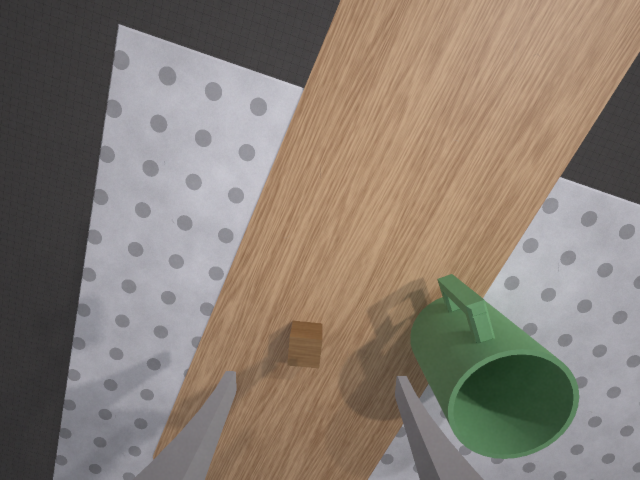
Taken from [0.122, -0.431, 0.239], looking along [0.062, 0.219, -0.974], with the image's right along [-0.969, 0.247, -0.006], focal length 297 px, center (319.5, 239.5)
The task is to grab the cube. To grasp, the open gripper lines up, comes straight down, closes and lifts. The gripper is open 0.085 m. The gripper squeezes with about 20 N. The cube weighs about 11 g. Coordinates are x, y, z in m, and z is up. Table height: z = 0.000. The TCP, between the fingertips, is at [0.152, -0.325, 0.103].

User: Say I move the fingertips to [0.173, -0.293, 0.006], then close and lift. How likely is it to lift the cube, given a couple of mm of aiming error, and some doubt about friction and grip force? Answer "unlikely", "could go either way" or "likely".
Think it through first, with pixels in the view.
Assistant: Open fingertips: [256, 339] and [352, 342]
Their height above the table: 0.006 m
Way in: clear.
The fingers overlap it by 0.020 m from their tips.
Width at the pads: 0.026 m
Once gripped, the pads press on it head-on.
Weight: about 11 g
Center of mass: [305, 343], 0.002 m horizontally from the middle of where it's gripped
The pads can hold that.
Answer: likely

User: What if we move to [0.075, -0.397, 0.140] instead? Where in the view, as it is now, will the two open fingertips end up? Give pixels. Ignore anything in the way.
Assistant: [353, 230] and [602, 237]

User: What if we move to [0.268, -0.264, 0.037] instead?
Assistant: [147, 416] and [251, 419]

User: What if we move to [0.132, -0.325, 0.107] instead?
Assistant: [271, 377] and [436, 382]

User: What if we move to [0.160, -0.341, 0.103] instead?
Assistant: [212, 357] and [375, 362]
